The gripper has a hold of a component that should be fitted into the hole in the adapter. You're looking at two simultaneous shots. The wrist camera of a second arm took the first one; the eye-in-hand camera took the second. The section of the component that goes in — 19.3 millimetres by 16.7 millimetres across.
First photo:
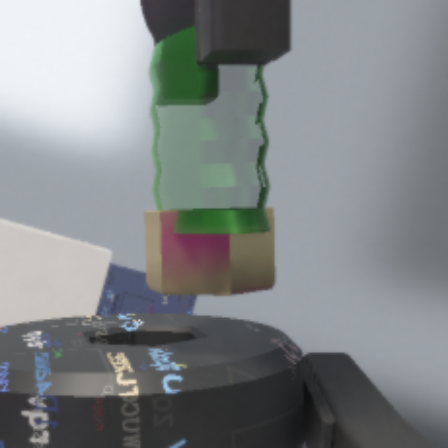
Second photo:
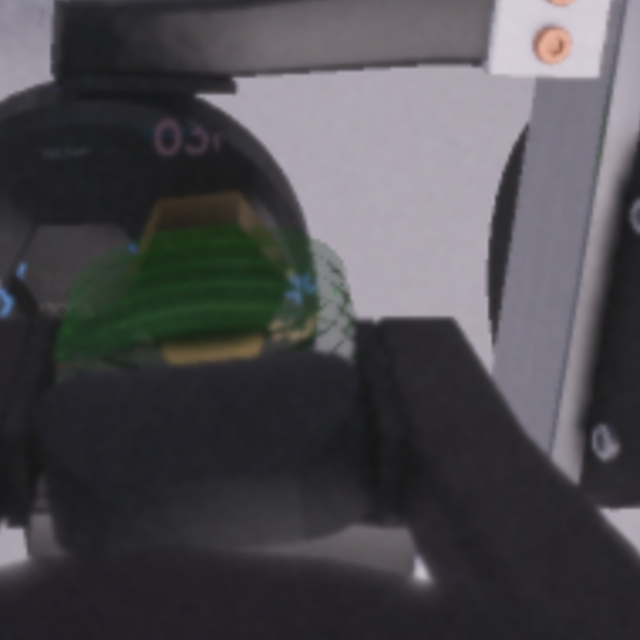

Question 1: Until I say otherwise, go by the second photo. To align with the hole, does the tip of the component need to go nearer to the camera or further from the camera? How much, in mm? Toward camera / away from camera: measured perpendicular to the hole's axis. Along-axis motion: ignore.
10.4 mm further
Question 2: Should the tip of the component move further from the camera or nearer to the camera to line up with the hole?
further
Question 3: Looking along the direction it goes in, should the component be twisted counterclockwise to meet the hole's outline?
No.
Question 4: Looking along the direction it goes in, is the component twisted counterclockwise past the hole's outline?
Yes.
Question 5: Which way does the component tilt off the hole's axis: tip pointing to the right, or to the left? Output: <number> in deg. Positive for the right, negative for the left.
0
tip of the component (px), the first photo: (209, 288)
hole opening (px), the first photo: (143, 334)
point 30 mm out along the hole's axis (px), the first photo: (138, 153)
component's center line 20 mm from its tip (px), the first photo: (206, 151)
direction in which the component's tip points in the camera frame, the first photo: [0.03, 1.00, 0.06]
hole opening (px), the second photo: (82, 291)
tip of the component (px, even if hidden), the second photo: (206, 257)
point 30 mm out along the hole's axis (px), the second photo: (57, 398)
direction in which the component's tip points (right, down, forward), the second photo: [0.01, -0.28, 0.96]
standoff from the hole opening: 9.1 mm
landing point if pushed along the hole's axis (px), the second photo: (207, 231)
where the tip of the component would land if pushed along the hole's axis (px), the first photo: (210, 350)
